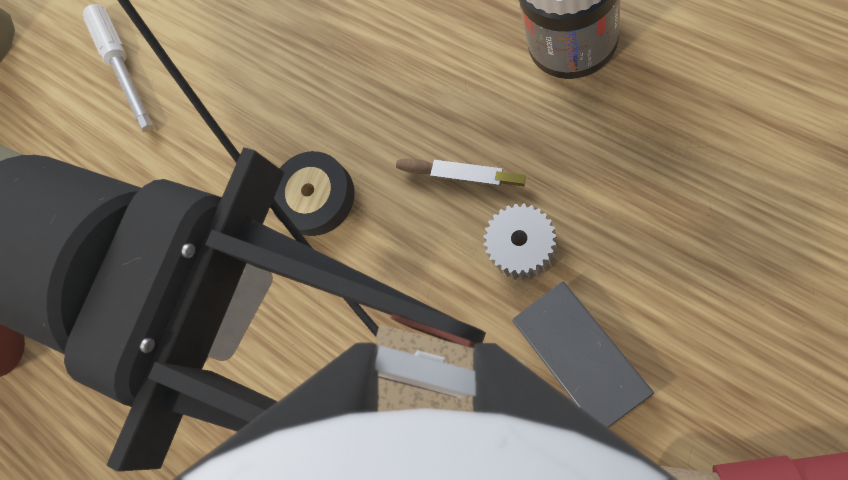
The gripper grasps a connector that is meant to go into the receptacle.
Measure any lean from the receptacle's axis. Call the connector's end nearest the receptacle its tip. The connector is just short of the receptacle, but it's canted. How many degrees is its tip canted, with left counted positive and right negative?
+3°
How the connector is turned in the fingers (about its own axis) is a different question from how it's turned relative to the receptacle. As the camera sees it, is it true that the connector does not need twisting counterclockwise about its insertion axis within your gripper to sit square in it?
No
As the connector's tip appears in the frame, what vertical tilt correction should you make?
Tip tilted up
